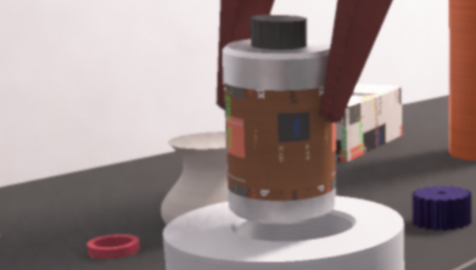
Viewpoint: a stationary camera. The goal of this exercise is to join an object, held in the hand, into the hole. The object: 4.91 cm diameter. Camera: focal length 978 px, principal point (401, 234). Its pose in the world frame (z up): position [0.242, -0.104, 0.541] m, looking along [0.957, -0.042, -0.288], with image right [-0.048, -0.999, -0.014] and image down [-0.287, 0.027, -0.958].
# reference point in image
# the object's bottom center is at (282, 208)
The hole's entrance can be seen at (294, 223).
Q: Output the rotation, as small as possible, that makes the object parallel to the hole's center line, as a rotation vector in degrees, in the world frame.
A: [-2, 3, 0]

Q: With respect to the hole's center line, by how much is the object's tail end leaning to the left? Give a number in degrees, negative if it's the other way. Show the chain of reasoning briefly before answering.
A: Bottom at (282, 208)
50 mm back along its center line: (280, 101)
If it were straight, that would be at (276, 100)
The difference has a component of 3.4 px to the right
At about 2.26 px/mm, that's 3.4 / 2.26 = 1.5 mm
Its tail end leans asin(1.5 / 50) = 2° that way, so its bottom points to the left
=> -2

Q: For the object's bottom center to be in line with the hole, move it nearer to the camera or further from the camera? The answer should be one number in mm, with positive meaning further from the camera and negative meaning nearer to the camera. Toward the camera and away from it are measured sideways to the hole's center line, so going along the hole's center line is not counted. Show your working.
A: Bottom at (282, 208), hole at (294, 223)
Gap along the axis ≈ 9.4 mm
Pushed straight in, it lands at (283, 228)
Its miss has a component of 4.3 px nearer to the camera
Scale that way ≈ 0.59 px/mm
Offset = 4.3 / 0.59 = 7.3 mm
=> 7.3

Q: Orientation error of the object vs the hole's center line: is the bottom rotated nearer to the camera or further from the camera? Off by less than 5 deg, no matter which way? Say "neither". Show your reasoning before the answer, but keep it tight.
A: If it were straight, the object would be seen about 75° from end-on
It's seen about 72° from end-on
Its tail end leans 75 - 72 = 3° nearer to the camera, so its bottom points further from the camera
=> neither

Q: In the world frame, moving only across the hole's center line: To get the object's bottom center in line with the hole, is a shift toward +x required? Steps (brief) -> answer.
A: Move to the right ≈ 5.2 mm, along [0.08, -1.00, 0.00]
Move further from the camera ≈ 7.3 mm, along [1.00, 0.08, 0.00]
x: 5.2 × 0.08 + 7.3 × 1.0 = 7.7 mm
=> yes

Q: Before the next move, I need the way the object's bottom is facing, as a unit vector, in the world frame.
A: [0.05, 0.03, -1.00]

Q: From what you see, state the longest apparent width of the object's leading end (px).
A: 98 px

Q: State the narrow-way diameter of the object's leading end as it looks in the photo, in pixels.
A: 29 px

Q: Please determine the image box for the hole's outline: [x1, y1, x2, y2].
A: [235, 207, 352, 240]

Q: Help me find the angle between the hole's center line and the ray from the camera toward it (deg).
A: 74 deg

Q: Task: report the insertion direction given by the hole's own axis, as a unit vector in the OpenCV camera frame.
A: [0.01, 0.96, 0.29]

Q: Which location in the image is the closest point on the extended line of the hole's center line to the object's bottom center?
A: (293, 203)
